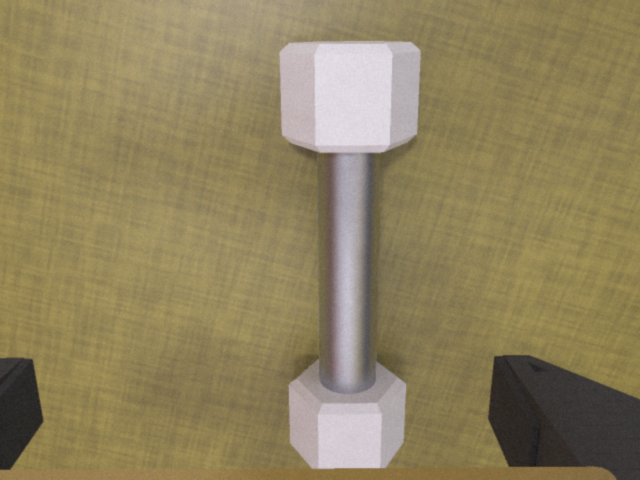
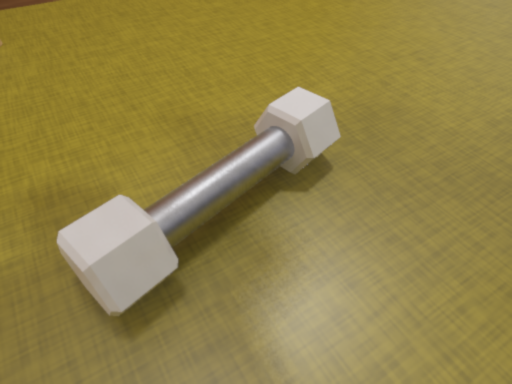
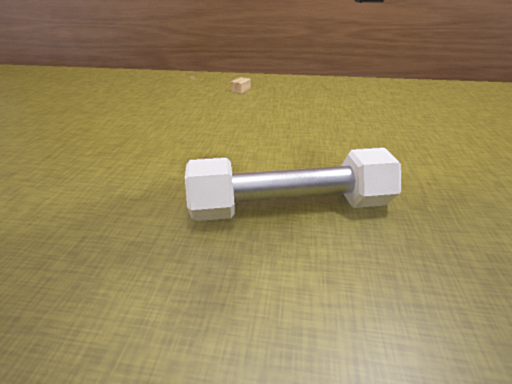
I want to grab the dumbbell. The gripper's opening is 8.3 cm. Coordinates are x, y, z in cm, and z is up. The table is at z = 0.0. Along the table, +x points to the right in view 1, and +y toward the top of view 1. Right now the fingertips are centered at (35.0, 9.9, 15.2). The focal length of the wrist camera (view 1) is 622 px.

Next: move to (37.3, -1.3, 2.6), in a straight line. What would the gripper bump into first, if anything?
Nothing
